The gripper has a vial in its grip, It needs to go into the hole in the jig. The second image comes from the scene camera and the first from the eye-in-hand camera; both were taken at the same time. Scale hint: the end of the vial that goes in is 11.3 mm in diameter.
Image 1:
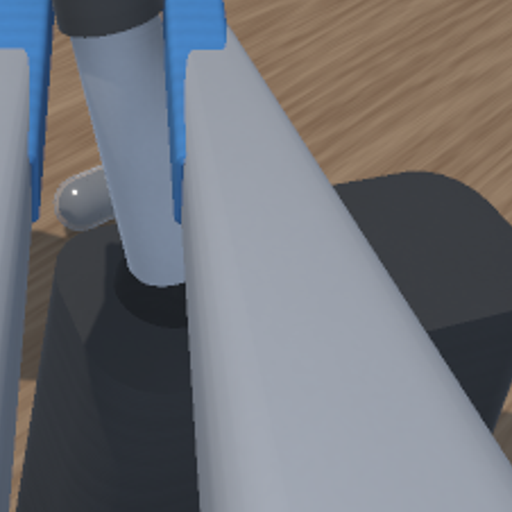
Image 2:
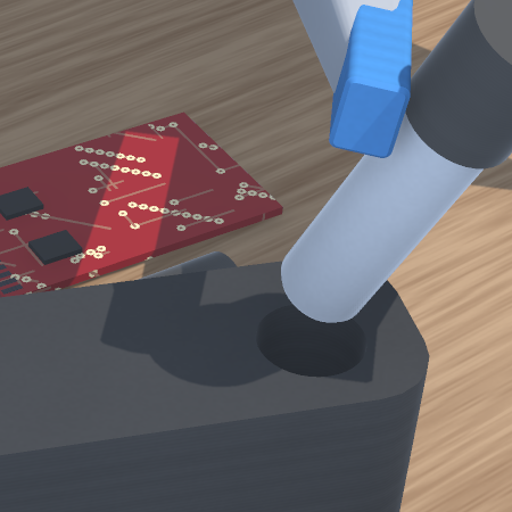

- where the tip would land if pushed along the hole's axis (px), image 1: [164, 299]
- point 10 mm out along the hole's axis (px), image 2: [319, 277]
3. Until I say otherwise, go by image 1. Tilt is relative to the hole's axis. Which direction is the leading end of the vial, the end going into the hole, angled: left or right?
right
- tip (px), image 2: [319, 287]
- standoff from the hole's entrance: 6.5 mm
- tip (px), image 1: [172, 261]
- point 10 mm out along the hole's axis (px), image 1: [177, 227]
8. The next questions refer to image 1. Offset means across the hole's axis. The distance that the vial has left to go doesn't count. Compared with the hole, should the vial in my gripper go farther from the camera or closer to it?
It should go farther from the camera.
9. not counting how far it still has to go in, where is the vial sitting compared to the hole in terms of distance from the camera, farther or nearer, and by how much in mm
nearer, 2.4 mm
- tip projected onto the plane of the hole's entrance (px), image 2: [313, 327]
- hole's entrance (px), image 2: [311, 339]
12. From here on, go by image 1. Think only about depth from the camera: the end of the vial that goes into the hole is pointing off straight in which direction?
Toward the camera
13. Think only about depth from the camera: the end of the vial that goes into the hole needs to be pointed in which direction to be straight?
Away from the camera
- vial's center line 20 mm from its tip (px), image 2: [396, 194]
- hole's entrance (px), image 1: [165, 286]
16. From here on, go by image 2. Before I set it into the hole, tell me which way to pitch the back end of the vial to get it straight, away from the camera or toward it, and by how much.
Away from the camera by 12°
